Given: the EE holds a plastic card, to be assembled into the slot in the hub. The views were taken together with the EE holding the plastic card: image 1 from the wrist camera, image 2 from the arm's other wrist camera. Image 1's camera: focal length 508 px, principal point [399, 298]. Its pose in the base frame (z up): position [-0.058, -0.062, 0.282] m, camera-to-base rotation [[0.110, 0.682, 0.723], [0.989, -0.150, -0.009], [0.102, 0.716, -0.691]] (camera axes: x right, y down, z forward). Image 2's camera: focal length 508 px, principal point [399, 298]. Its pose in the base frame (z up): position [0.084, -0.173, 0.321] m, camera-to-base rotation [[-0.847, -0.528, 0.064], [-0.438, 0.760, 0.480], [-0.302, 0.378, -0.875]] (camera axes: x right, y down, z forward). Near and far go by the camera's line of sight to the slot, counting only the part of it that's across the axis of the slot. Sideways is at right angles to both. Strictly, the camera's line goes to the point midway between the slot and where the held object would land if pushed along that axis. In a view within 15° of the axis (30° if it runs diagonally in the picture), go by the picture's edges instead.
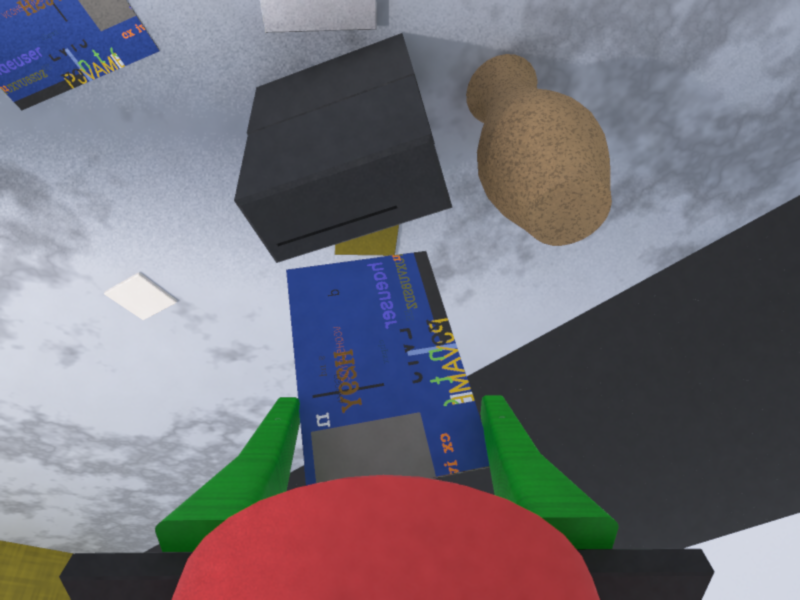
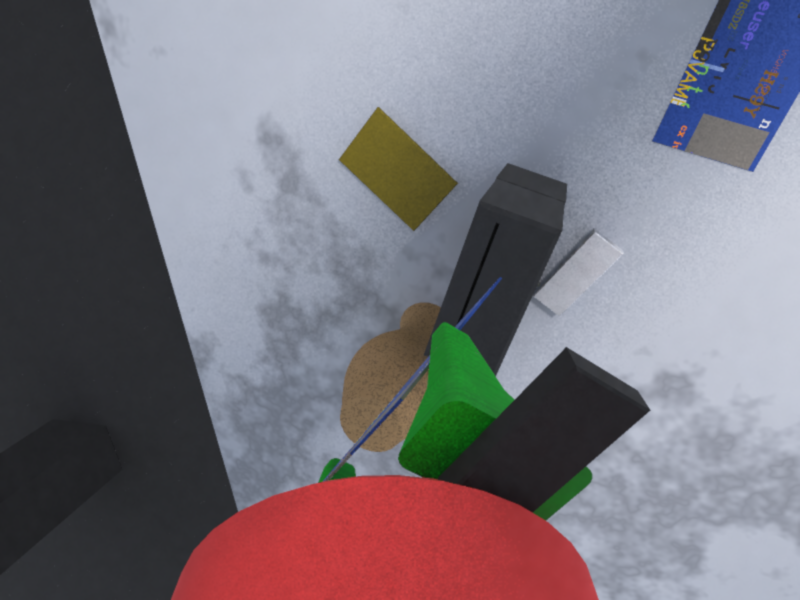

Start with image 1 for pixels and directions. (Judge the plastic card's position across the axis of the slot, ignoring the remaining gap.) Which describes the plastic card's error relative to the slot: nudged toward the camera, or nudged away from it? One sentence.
It's nudged toward the camera.
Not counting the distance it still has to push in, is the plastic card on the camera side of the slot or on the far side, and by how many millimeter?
On the camera side, 4.4 mm.
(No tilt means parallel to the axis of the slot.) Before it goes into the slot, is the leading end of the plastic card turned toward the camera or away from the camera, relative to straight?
toward
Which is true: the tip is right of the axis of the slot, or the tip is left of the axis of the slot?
Right
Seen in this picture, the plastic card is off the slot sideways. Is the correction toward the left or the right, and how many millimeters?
Toward the left, 8.0 mm
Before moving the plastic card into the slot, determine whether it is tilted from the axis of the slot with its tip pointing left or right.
Left
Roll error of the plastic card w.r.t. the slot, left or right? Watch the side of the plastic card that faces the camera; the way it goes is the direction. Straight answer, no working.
Right
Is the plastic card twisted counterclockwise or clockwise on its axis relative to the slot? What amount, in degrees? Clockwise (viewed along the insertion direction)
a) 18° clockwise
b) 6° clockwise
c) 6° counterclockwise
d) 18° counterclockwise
a
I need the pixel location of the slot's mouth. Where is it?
[335, 226]
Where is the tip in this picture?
[357, 260]
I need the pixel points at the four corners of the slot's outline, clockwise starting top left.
[277, 243], [394, 205], [395, 208], [279, 246]
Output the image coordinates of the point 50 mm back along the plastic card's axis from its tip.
[381, 373]
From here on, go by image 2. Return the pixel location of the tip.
[460, 322]
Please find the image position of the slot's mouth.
[476, 279]
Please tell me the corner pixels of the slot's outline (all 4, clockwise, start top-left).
[495, 224], [499, 225], [458, 328], [455, 327]
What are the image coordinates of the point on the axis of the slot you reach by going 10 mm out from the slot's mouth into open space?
[472, 287]
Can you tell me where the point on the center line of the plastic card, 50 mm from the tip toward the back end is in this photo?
[408, 385]
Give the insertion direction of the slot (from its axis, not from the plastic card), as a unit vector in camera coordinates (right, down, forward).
[0.30, -0.38, 0.88]
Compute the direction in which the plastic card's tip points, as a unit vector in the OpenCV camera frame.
[0.44, -0.37, 0.81]
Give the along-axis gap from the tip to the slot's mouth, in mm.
27.1 mm
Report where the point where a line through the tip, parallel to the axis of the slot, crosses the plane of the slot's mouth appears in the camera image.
[472, 297]
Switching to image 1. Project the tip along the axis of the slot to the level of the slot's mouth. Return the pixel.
[354, 217]
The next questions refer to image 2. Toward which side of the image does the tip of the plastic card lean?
Right
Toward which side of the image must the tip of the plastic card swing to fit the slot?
Left
